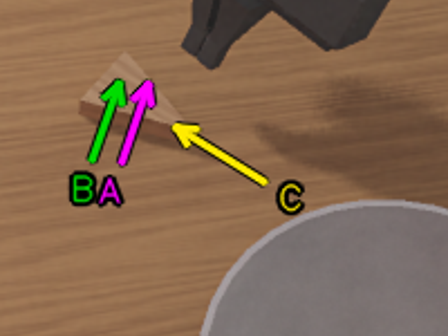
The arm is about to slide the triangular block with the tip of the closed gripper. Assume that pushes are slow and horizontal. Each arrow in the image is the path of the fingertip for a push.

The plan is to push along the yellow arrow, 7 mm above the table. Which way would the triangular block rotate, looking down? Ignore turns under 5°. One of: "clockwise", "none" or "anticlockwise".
none

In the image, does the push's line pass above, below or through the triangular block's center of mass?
Through it

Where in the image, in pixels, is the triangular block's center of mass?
[131, 100]
